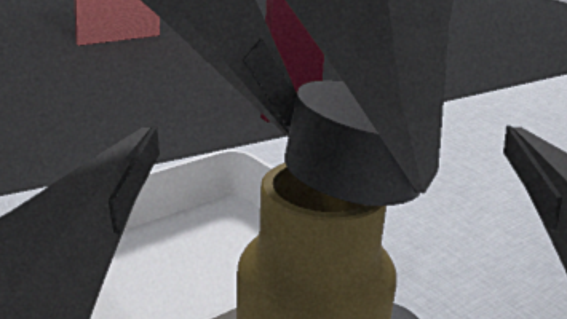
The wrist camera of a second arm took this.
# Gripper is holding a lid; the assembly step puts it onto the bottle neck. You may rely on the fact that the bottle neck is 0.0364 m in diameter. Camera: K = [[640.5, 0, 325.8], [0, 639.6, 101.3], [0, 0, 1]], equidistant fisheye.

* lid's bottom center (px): x=353, y=171
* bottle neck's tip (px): x=325, y=185
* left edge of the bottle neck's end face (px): x=264, y=178
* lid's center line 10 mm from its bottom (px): x=362, y=138
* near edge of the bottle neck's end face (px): x=320, y=216
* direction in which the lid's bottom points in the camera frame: [-0.21, 0.93, 0.31]
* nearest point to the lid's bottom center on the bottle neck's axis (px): x=326, y=169
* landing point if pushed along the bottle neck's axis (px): x=351, y=186
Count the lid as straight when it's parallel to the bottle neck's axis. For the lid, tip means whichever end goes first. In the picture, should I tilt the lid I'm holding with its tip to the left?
No
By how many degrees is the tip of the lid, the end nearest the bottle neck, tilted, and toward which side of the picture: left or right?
8° to the left
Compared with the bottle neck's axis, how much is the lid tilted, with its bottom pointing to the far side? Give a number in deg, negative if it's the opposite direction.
-3
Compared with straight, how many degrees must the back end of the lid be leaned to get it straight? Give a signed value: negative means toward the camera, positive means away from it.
-3°
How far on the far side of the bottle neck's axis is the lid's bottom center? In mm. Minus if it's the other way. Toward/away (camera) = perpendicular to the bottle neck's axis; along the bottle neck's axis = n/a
+0.5
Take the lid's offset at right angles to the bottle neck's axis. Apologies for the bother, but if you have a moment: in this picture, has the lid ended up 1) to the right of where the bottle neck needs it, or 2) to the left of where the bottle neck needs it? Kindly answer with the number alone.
1
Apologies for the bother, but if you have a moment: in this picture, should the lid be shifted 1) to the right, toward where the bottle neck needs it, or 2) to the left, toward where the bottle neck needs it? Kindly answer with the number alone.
2
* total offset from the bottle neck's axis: 7.7 mm
